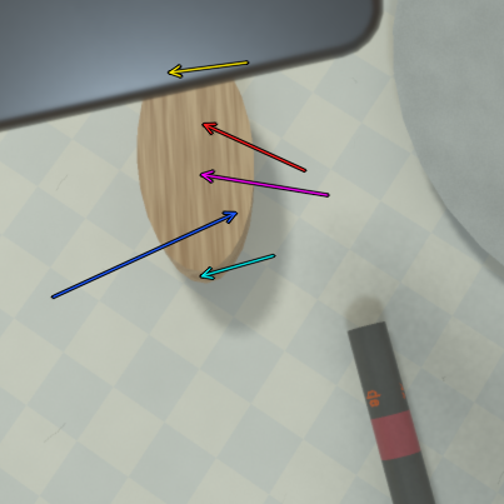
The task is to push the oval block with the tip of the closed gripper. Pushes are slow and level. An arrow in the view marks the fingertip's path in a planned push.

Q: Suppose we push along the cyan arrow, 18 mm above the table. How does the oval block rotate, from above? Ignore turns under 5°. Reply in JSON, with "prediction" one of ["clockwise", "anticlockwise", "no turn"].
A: {"prediction": "clockwise"}

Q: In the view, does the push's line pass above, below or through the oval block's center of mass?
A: Below it

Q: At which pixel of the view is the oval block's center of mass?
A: [197, 166]

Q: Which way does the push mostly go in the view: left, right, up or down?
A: left

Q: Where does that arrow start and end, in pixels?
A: From [273, 255] to [202, 276]
